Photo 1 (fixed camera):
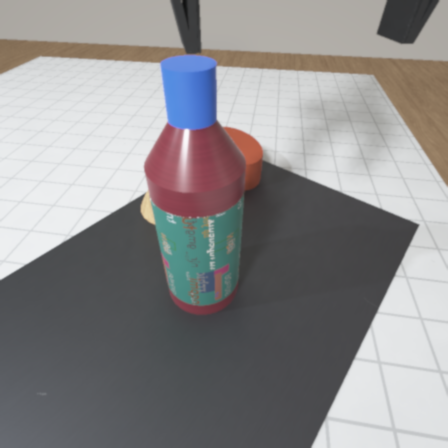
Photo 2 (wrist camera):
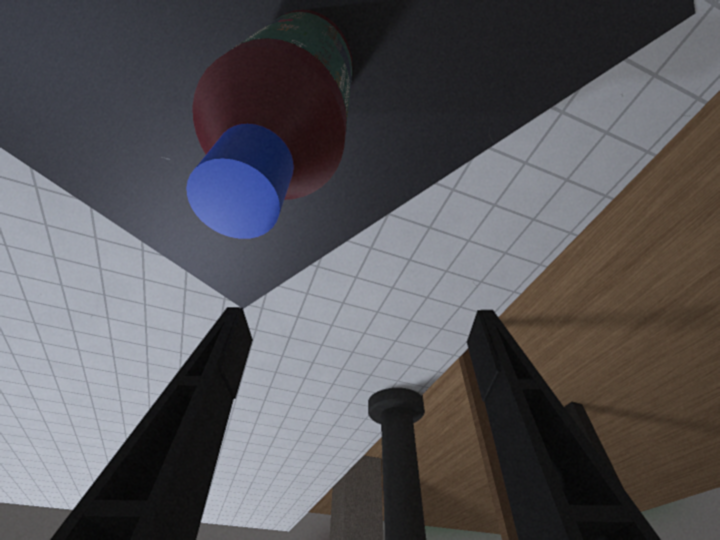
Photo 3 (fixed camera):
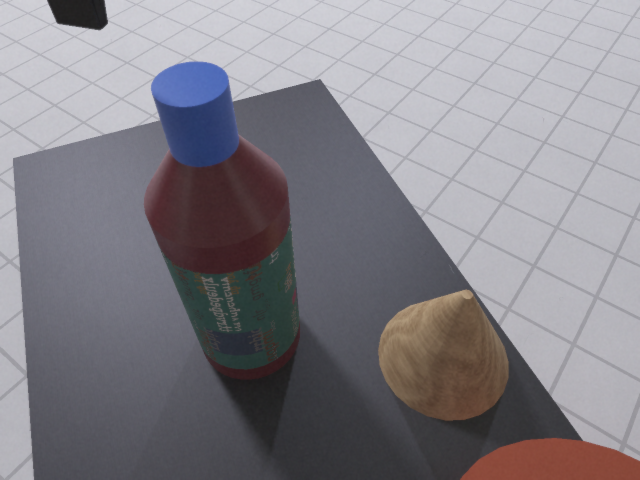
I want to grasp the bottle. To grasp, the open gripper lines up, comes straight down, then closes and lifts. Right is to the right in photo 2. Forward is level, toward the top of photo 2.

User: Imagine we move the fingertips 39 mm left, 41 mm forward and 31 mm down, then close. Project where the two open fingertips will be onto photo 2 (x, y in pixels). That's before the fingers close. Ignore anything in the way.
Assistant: (129, 175) and (359, 177)

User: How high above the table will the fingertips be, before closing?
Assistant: 173 mm

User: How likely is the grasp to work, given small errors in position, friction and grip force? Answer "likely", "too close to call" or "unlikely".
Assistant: likely
